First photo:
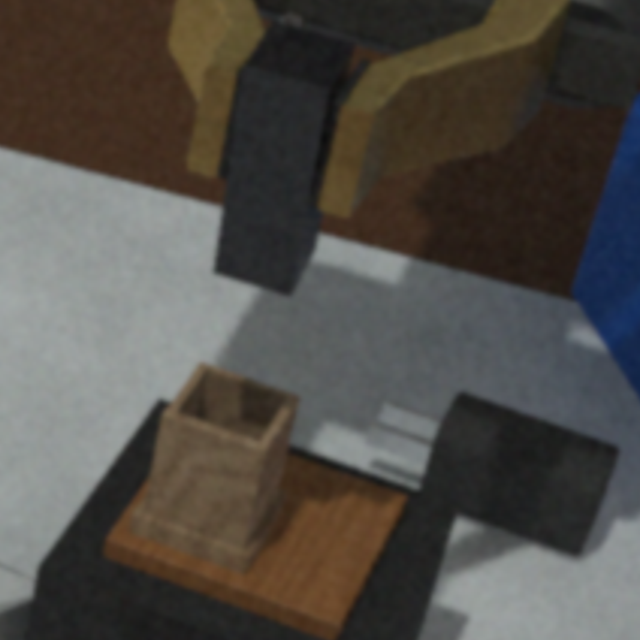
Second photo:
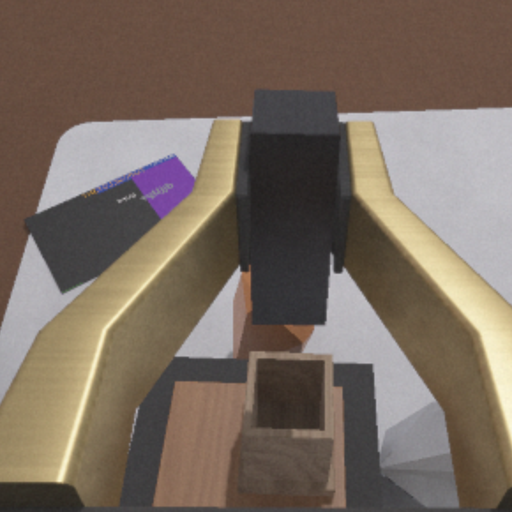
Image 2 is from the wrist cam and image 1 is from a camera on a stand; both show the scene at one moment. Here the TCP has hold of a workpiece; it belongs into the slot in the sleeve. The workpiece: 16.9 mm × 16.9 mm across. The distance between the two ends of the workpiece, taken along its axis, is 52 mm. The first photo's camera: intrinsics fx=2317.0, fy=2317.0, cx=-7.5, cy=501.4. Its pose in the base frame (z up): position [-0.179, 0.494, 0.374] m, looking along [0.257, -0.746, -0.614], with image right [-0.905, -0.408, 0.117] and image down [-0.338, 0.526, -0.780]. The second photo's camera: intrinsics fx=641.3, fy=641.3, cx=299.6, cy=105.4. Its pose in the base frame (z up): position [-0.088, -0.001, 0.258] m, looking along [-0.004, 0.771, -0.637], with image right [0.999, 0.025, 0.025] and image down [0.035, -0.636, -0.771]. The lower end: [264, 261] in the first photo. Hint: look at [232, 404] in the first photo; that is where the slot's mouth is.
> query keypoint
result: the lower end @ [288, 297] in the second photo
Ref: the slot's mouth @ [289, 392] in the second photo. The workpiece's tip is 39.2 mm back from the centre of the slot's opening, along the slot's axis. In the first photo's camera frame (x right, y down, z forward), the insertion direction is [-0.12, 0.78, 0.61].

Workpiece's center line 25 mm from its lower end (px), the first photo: [280, 166]
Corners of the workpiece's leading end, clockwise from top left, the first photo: [239, 226], [316, 249], [290, 298], [212, 274]
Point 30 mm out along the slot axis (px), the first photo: [258, 289]
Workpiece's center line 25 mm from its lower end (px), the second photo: [291, 216]
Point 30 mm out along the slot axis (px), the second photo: [291, 332]
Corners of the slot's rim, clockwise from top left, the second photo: [256, 358], [324, 360], [325, 430], [250, 427]
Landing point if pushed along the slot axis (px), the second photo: [286, 379]
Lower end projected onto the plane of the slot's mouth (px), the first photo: [230, 414]
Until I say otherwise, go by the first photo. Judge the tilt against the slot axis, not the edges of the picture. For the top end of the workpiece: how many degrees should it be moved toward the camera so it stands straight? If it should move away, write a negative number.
-9.1°
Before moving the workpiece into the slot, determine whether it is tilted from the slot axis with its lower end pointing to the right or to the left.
Right
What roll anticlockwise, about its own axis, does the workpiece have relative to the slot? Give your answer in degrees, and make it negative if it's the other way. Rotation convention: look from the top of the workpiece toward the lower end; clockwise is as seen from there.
+1.7
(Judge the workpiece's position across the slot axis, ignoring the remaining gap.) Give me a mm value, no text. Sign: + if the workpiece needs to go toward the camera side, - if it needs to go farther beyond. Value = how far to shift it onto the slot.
-4
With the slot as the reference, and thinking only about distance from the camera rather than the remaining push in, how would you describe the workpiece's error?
Closer to the camera than the target
